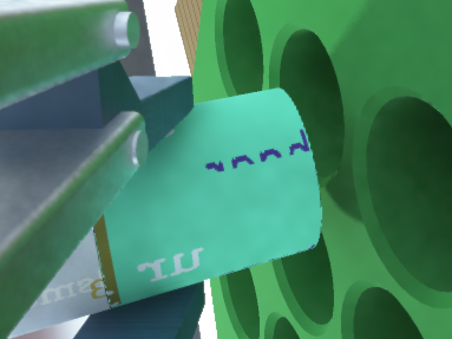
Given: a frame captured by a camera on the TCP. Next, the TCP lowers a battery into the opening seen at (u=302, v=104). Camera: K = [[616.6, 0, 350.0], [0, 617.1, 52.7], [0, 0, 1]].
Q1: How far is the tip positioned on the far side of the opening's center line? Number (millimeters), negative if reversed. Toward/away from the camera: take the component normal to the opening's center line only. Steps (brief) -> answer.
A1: Tip at (293, 166), opening at (302, 104)
Gap along the axis ≈ 8.0 mm
Pushed straight in, it lands at (327, 158)
Its miss has a component of 14.7 px nearer to the camera
Scale that way ≈ 1.97 px/mm
Offset = 14.7 / 1.97 = 7.5 mm
Final answer: -7.5
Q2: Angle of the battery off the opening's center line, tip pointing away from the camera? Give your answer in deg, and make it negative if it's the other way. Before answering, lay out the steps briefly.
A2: Tip at (293, 166)
30 mm back along its center line: (141, 203)
If it were straight, that would be at (143, 201)
The difference has a component of 4.3 px further from the camera
At about 0.98 px/mm, that's 4.3 / 0.98 = 4.4 mm
Its back end leans asin(4.4 / 30) = 8° that way, so its tip points nearer to the camera
Final answer: -8
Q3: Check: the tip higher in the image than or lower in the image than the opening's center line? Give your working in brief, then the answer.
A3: Tip at (293, 166), opening at (302, 104)
Gap along the axis ≈ 8.0 mm
Pushed straight in, it lands at (327, 158)
Its miss has a component of 58.2 px toward the bottom of the picture
Scale that way ≈ 4.63 px/mm
Offset = 58.2 / 4.63 = 12.6 mm
Final answer: lower
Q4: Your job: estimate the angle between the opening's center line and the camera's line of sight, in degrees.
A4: 65°
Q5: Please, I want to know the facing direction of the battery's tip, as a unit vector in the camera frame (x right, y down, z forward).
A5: [0.91, -0.16, 0.37]
